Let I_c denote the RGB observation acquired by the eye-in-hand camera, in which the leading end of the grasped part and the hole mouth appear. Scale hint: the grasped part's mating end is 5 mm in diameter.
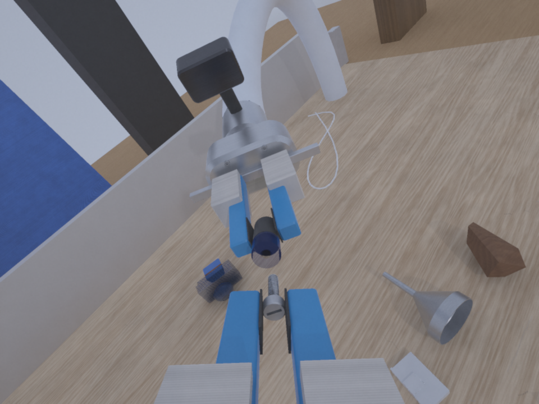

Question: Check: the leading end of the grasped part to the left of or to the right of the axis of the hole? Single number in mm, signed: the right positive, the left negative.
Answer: 3
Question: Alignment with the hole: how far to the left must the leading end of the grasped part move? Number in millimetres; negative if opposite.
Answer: 3
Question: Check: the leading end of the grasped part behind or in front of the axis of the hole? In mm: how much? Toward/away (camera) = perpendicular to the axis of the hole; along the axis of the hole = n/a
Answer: 1 mm in front
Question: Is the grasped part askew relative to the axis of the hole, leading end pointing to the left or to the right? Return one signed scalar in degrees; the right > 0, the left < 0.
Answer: 0
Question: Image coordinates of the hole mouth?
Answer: [266, 255]
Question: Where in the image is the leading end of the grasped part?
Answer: [273, 278]
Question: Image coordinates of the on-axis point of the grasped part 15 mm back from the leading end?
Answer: [273, 298]
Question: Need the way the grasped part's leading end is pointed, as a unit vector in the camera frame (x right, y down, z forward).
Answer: [-0.01, -0.34, 0.94]
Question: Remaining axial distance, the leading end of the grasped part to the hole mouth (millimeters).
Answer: 26 mm
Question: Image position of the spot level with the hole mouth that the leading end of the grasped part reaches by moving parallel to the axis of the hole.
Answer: [272, 252]
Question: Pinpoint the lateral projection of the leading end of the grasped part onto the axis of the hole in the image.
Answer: [266, 280]
